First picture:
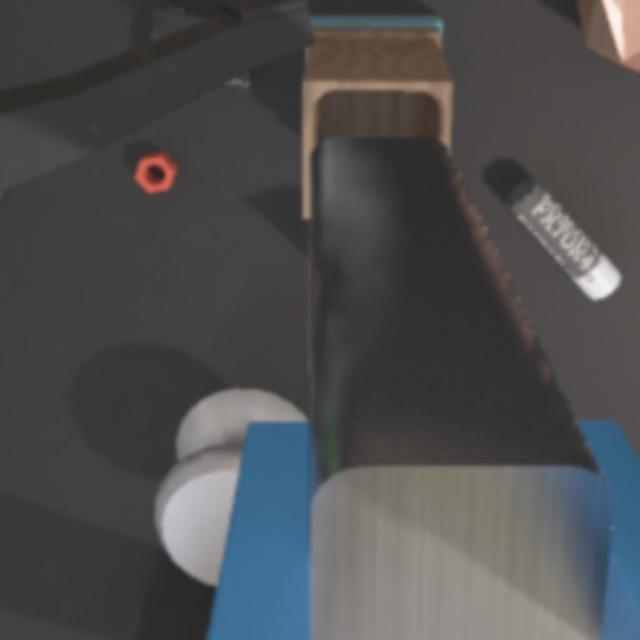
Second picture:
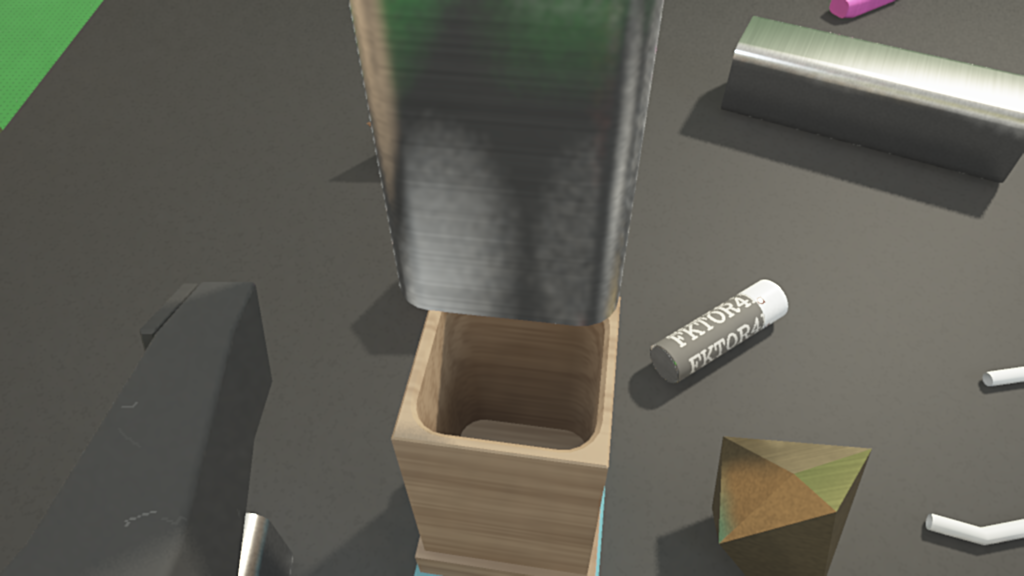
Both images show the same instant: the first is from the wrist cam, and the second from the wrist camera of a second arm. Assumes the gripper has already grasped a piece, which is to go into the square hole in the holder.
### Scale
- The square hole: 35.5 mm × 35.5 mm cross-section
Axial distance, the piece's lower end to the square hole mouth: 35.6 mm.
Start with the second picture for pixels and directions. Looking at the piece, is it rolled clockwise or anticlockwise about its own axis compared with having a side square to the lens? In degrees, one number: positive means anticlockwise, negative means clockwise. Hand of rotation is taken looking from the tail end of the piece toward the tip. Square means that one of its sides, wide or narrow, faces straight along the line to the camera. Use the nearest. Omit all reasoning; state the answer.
-8
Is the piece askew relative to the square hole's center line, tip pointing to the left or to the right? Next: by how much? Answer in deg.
0 degrees
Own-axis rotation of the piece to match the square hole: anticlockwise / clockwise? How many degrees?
0 degrees
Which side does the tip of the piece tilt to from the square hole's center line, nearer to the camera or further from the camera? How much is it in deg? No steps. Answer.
3 degrees nearer
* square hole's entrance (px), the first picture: (376, 152)
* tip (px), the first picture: (379, 204)
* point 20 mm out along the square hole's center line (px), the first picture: (377, 177)
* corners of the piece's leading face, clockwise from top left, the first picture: (308, 137), (452, 136), (447, 267), (309, 268)
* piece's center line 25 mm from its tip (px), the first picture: (388, 248)
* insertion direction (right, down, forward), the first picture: [0.06, -0.29, 0.96]
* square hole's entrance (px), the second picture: (514, 361)
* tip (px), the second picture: (518, 240)
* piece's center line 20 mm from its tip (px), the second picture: (517, 139)
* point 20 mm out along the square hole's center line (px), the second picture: (512, 299)
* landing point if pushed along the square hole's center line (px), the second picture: (519, 361)
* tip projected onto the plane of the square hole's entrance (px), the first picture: (376, 155)
